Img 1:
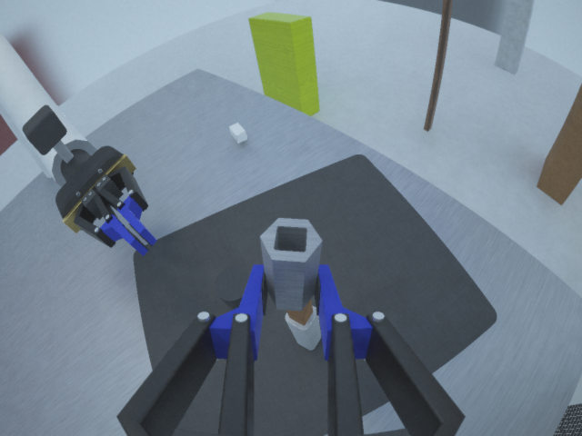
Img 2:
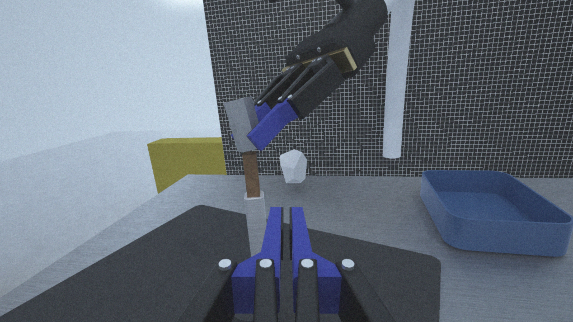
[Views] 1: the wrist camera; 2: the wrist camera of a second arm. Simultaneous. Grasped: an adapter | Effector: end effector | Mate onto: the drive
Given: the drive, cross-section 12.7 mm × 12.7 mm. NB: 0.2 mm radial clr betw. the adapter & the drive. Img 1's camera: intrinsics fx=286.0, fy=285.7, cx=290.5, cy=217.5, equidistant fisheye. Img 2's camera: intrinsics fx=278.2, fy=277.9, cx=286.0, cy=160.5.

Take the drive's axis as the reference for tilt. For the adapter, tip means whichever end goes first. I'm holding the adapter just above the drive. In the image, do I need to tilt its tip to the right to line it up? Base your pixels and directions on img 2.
No
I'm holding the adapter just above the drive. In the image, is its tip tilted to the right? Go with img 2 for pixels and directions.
Yes
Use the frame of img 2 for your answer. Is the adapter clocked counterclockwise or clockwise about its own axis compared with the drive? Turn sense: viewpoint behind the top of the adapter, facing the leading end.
Counterclockwise
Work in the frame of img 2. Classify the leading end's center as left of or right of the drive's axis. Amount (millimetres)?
Right, 2 mm
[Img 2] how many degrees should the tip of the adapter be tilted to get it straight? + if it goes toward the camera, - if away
-3.2°
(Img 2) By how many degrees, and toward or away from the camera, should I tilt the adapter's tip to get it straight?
3.2 degrees, away from the camera.
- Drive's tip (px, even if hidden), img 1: [294, 291]
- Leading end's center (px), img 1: [290, 291]
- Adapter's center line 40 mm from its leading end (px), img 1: [290, 247]
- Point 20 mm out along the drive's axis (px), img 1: [289, 277]
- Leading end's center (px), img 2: [251, 148]
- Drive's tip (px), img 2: [249, 153]
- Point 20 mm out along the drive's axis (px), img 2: [247, 132]
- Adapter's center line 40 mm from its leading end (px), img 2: [239, 106]
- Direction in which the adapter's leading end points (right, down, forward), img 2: [0.23, 0.94, 0.26]
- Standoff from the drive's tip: 5 mm
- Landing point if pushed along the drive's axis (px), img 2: [251, 153]
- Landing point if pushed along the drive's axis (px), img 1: [292, 294]
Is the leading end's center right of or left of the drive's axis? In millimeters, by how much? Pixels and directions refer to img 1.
Left, 2 mm
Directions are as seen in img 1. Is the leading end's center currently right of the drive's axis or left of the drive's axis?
Left
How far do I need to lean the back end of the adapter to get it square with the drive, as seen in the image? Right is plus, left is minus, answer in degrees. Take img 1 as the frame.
-8.6°
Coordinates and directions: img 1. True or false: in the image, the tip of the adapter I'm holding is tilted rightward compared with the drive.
False
